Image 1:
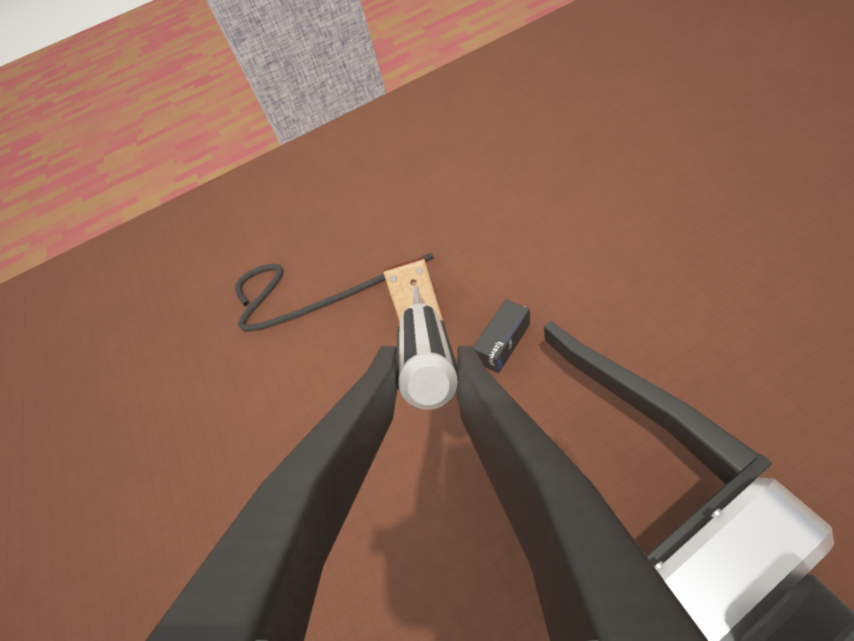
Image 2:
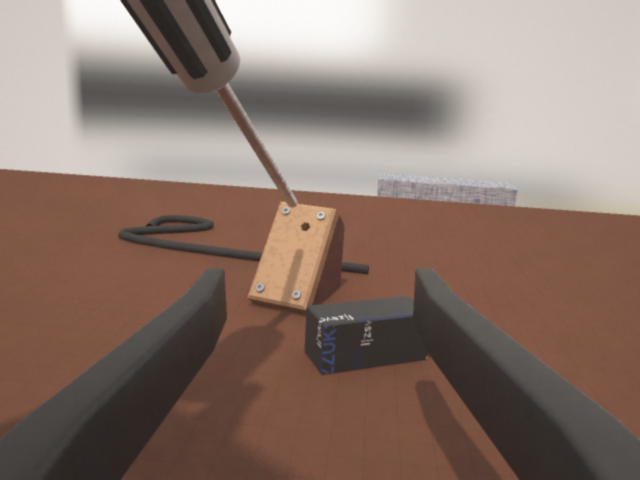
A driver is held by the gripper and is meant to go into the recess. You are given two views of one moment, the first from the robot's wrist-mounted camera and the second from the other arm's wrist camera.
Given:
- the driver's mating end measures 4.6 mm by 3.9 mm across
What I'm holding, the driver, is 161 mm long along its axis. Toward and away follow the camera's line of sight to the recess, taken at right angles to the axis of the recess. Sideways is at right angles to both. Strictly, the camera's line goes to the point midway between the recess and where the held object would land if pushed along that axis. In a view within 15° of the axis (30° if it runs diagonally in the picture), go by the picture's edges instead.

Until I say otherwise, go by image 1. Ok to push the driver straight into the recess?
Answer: No. Turn the driver 17° counterclockwise, as seen from its rear end. Shift the driver 0.8 mm left. Then push it straight in.

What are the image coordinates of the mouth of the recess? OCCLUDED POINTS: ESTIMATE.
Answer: (413, 282)

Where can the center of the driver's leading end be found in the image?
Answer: (415, 288)

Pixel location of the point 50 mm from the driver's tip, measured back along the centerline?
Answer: (417, 306)

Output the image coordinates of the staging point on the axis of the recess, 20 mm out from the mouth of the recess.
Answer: (414, 288)

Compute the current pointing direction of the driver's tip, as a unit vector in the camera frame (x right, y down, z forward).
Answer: [-0.05, -0.26, 0.96]

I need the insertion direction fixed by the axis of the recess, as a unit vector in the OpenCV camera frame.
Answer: [-0.05, -0.26, 0.96]

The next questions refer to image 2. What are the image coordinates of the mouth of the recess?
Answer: (305, 226)

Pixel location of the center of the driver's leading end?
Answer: (293, 204)

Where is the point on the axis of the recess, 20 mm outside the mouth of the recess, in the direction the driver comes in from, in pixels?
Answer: (292, 206)

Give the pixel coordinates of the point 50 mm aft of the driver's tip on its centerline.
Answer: (252, 136)

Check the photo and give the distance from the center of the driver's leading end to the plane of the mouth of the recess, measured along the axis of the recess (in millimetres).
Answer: 22.3 mm

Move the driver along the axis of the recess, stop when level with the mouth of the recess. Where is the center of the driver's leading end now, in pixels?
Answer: (307, 226)

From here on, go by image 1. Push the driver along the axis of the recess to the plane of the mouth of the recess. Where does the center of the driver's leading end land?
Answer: (414, 282)

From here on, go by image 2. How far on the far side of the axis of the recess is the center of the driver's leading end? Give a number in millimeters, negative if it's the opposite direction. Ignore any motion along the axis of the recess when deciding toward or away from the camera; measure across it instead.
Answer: -0.5
